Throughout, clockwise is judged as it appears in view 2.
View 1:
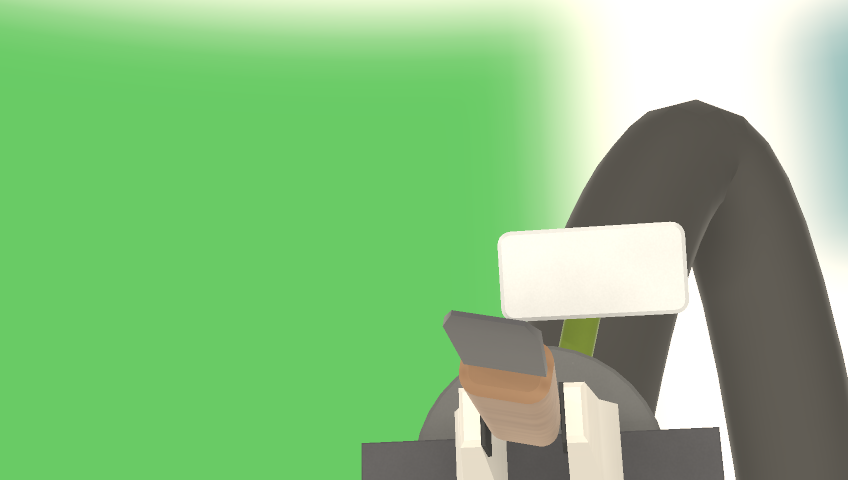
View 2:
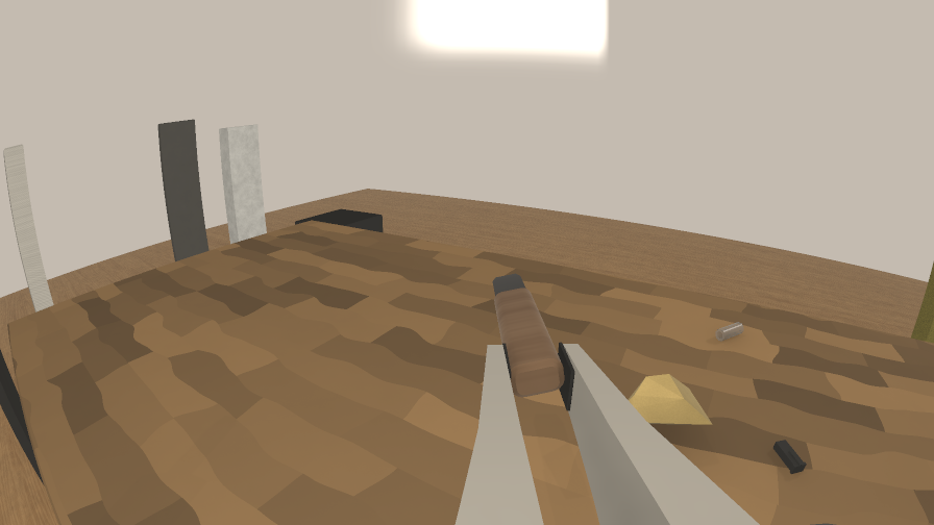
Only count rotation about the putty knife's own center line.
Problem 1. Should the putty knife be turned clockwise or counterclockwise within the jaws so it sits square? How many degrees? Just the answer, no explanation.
12 degrees clockwise

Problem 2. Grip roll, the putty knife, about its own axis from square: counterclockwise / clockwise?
Counterclockwise
